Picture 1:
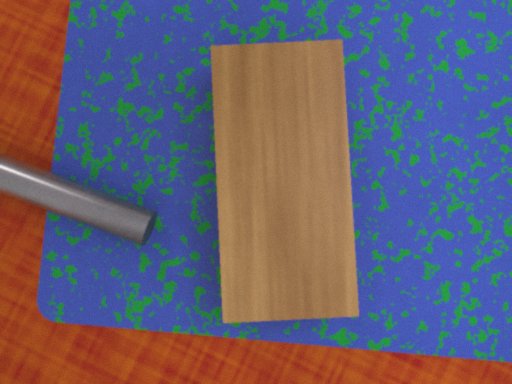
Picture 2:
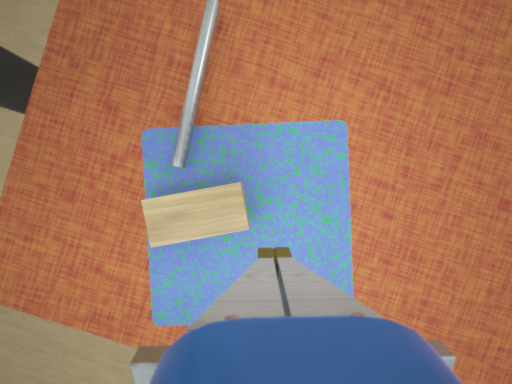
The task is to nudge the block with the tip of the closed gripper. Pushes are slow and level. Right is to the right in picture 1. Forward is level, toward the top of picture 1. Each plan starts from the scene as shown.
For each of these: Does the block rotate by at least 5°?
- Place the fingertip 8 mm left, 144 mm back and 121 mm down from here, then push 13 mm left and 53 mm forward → No.
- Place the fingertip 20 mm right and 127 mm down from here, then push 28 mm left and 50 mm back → Yes.
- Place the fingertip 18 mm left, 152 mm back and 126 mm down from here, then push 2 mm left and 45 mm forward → No.
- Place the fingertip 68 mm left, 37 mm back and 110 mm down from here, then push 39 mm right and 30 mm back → Yes.
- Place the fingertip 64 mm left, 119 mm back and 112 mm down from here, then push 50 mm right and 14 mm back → Yes.
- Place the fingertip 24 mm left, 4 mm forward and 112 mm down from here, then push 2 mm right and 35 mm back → No.
